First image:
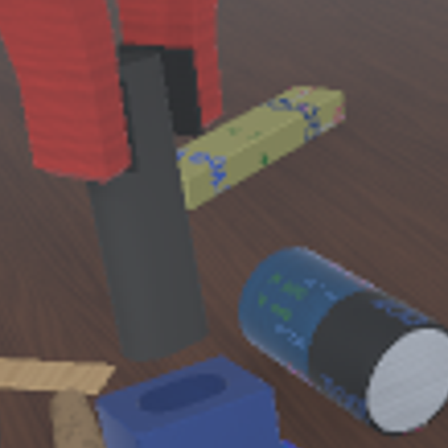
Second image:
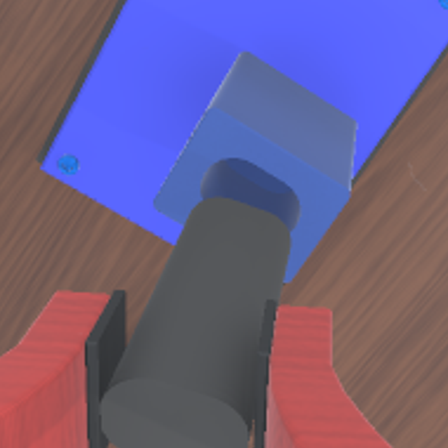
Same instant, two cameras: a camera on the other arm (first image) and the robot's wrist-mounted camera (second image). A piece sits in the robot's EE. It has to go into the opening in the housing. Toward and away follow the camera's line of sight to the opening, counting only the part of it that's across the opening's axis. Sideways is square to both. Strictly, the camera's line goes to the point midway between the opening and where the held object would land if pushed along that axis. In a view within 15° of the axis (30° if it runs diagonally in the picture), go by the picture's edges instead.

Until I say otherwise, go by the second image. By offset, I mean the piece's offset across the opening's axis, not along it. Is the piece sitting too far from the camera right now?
Yes
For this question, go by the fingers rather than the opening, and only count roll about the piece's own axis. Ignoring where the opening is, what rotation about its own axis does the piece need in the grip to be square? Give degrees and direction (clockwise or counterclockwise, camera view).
15° counterclockwise
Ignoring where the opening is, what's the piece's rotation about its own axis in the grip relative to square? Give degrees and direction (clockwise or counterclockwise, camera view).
15° clockwise
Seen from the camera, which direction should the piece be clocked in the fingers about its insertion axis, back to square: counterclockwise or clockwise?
counterclockwise
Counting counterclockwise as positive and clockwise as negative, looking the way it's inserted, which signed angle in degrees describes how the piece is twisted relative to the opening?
13°
